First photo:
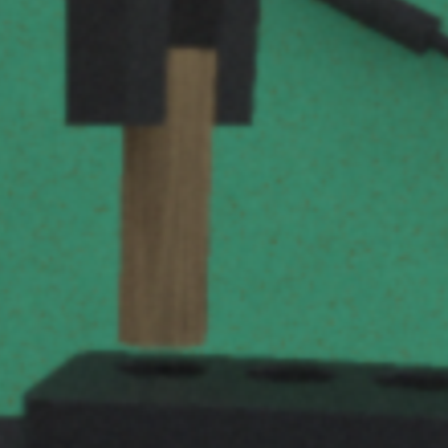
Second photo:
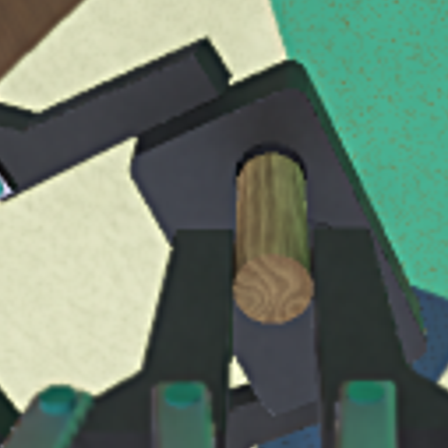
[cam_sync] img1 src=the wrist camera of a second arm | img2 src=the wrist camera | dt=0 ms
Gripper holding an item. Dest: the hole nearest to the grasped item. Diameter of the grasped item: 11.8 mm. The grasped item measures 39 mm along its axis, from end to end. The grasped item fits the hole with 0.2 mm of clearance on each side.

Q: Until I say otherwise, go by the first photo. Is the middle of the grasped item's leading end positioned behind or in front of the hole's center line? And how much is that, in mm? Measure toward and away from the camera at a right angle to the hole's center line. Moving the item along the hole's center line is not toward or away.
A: behind, 0.1 mm
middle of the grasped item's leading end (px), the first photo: (162, 341)
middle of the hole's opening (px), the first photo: (162, 368)
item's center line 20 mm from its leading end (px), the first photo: (165, 192)
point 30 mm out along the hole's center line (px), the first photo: (167, 144)
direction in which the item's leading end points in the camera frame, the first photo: [-0.05, 0.95, 0.31]
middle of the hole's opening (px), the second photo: (270, 176)
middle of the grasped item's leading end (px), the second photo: (271, 184)
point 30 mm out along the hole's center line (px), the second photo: (271, 252)
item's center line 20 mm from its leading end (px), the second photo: (272, 234)
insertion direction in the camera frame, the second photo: [-0.03, -0.52, 0.85]
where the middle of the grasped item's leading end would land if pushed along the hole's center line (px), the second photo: (271, 176)
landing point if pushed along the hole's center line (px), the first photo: (161, 368)
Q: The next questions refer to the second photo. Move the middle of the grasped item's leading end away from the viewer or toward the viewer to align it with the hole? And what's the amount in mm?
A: away, 0.1 mm
